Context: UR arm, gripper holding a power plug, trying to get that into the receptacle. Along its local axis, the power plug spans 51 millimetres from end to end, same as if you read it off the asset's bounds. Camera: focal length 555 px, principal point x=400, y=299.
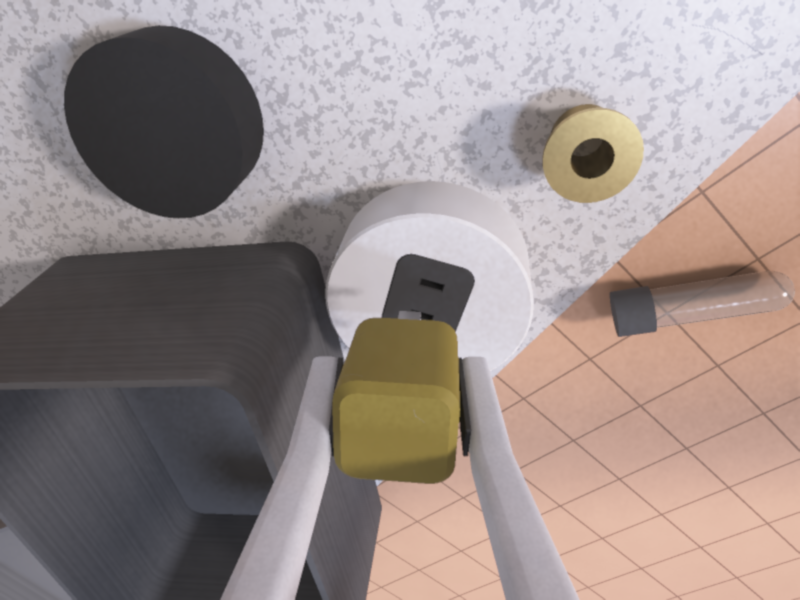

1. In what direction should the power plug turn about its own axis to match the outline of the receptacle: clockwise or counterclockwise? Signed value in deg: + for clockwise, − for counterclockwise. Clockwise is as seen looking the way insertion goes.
+14
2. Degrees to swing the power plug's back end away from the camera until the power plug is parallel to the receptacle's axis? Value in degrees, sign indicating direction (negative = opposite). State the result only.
+11
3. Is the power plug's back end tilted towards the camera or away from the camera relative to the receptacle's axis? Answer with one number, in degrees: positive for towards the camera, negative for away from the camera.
+11
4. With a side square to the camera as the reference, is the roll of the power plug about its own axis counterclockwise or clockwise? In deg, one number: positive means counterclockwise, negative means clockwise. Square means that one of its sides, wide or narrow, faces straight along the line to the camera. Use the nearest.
+6
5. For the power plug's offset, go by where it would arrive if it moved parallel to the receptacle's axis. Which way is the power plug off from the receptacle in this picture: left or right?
left
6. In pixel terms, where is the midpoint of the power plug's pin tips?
x=409, y=332
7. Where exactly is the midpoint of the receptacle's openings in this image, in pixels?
x=426, y=300
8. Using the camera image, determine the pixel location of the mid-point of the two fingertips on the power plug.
x=400, y=370
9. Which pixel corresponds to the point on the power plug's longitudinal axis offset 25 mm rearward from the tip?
x=403, y=376
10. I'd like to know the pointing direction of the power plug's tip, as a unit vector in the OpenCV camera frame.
[0.08, -0.40, 0.91]
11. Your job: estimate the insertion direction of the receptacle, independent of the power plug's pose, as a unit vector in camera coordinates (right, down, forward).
[0.13, -0.57, 0.81]
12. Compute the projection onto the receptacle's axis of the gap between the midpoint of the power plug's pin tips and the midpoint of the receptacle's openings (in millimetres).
17
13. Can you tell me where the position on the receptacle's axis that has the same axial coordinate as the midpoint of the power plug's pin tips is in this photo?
x=421, y=333
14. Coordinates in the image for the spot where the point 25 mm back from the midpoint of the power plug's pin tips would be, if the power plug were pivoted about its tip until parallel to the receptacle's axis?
x=398, y=391
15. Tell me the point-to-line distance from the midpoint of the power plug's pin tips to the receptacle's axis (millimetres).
3
